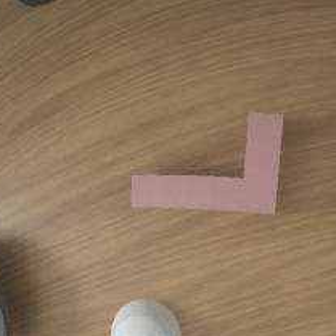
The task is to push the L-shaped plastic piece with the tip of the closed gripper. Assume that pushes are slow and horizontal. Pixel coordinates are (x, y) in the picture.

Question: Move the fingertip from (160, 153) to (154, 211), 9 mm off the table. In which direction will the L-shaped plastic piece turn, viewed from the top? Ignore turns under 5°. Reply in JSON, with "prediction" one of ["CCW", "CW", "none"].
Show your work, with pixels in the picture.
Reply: In the picture, it goes mostly down.
The center of mass is at (223, 178).
The push's line passes left of the center of mass.
Pushing down, left of the center of mass, turns it counterclockwise.
Answer: {"prediction": "CCW"}
